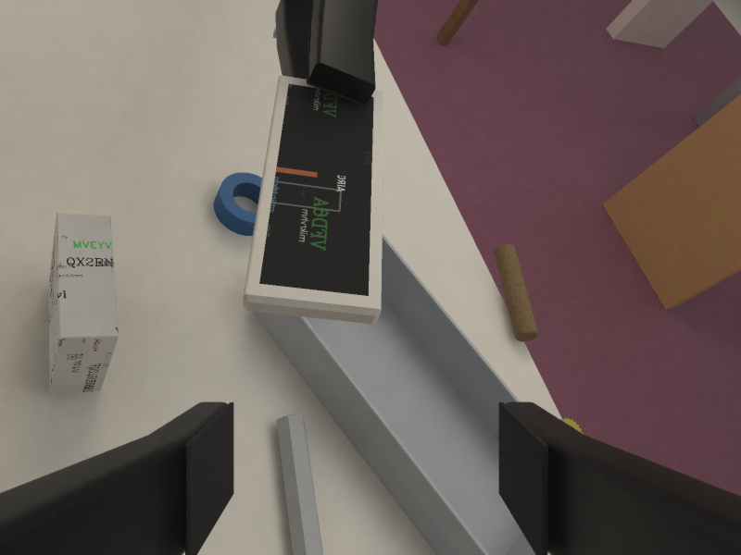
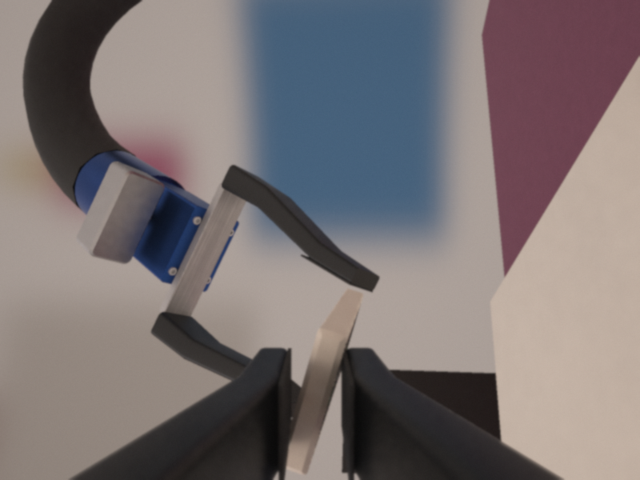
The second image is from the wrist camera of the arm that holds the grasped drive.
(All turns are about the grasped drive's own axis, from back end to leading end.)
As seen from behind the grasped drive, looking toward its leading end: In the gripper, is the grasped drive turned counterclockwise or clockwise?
Clockwise
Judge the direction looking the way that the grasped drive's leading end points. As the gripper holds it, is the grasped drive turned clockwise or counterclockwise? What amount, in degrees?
Clockwise, 16°
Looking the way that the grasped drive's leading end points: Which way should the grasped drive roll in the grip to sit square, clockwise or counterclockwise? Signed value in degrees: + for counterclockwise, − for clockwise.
+16
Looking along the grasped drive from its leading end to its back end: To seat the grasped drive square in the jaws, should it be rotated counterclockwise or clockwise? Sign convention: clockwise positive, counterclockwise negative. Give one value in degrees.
+16
